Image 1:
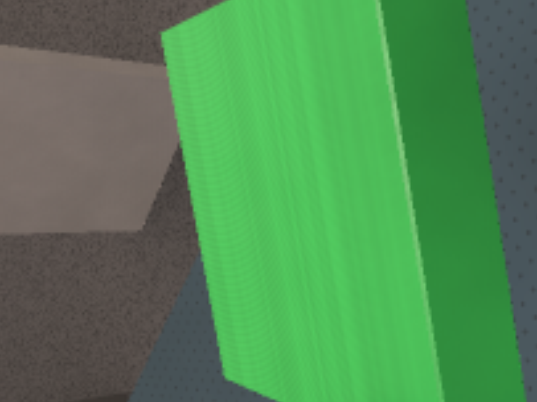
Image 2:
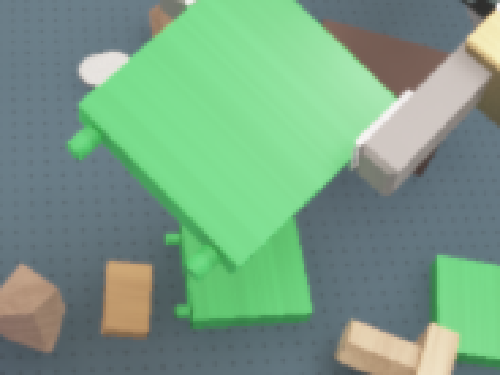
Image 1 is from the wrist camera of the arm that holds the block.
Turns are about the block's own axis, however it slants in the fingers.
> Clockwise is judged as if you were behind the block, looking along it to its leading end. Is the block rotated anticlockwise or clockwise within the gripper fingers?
Anticlockwise
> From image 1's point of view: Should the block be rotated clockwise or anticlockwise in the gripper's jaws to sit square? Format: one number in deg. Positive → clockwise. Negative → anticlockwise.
11
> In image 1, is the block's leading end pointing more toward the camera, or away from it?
Away
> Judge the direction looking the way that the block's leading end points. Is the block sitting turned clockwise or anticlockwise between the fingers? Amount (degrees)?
Anticlockwise, 11°
